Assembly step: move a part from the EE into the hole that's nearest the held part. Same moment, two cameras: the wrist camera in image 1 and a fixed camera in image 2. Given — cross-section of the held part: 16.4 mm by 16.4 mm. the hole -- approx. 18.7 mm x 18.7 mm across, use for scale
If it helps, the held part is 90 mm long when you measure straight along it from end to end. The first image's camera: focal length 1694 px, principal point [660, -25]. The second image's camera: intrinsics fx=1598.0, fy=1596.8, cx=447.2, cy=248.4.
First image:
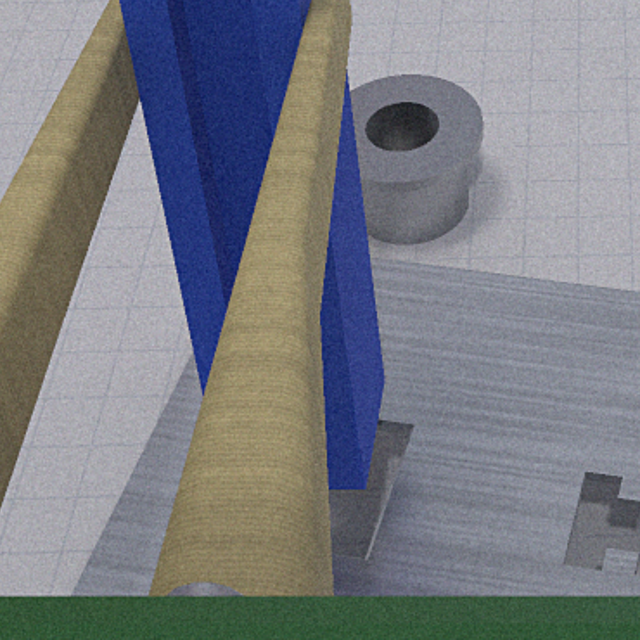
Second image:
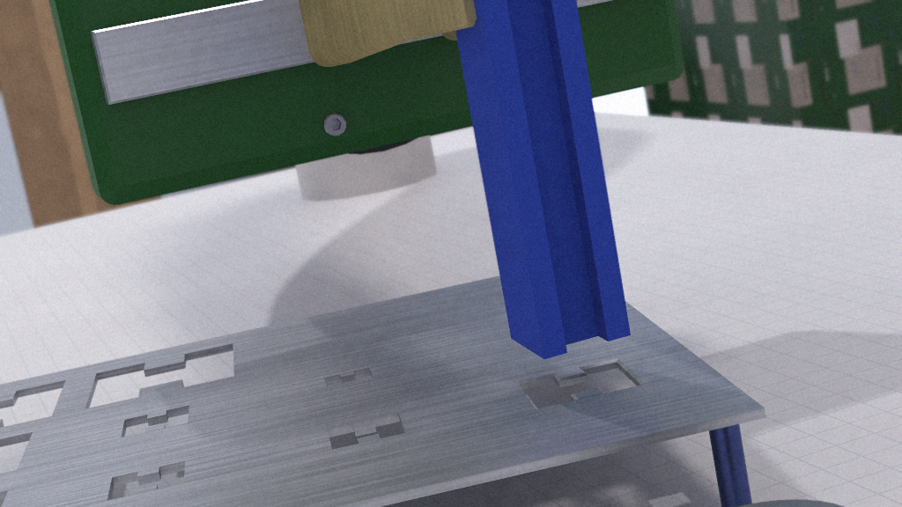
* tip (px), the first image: [306, 432]
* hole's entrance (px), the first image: [313, 478]
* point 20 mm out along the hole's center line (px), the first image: [292, 370]
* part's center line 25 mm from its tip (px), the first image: [281, 280]
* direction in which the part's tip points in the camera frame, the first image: [-0.01, 0.82, 0.57]
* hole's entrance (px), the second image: [578, 382]
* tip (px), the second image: [569, 336]
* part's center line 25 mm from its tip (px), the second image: [546, 201]
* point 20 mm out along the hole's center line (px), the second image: [559, 275]
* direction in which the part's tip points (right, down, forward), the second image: [0.18, 0.96, 0.23]
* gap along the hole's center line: 8.6 mm
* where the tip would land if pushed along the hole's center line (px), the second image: [578, 383]
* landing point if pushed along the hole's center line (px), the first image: [315, 477]

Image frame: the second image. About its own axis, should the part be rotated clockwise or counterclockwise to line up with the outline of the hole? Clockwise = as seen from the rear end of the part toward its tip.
clockwise

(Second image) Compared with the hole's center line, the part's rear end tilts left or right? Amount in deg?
1° right

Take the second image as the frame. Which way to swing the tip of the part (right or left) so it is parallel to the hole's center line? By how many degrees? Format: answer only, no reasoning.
1° right

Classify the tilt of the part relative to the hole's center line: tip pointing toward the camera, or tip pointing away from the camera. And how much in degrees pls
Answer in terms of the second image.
3° away

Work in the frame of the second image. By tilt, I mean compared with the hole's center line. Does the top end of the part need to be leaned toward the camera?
No
